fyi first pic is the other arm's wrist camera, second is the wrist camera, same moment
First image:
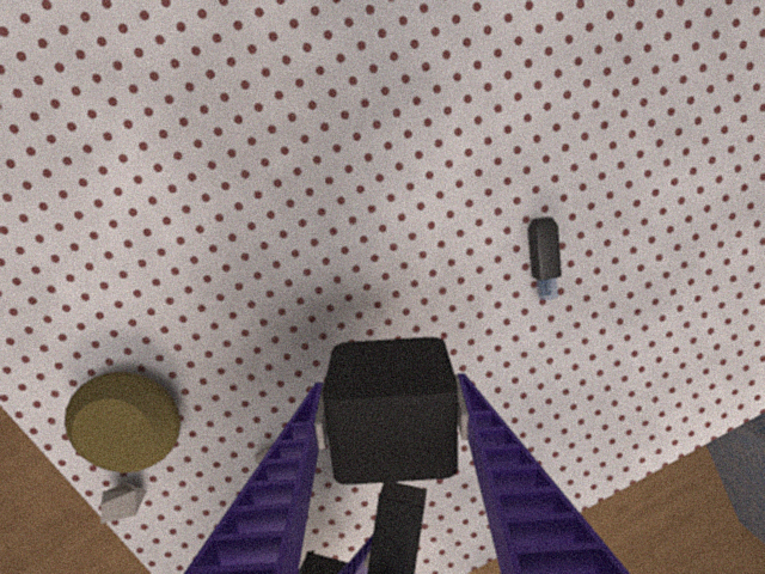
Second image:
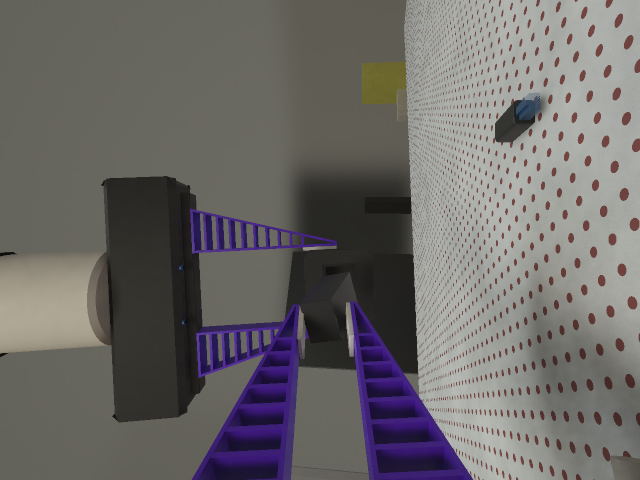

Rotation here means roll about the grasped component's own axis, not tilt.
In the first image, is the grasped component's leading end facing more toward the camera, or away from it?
toward
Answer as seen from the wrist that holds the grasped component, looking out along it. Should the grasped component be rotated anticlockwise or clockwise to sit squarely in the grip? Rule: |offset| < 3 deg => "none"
clockwise
